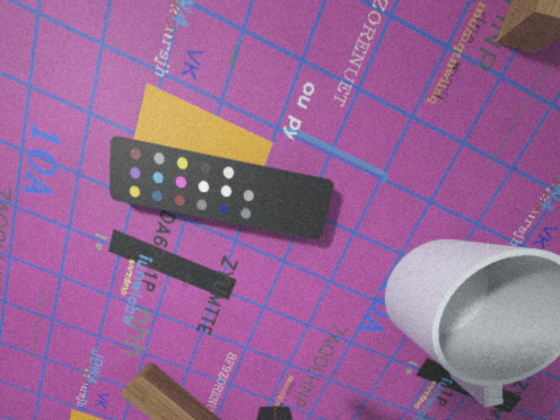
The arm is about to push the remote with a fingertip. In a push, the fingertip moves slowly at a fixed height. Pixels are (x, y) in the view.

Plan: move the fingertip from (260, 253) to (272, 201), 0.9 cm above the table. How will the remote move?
It slides, and turns counterclockwise by about 15° (seen from above).

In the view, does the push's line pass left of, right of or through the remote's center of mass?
Right of it

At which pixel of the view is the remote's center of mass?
(222, 191)

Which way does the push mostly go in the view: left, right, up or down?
up
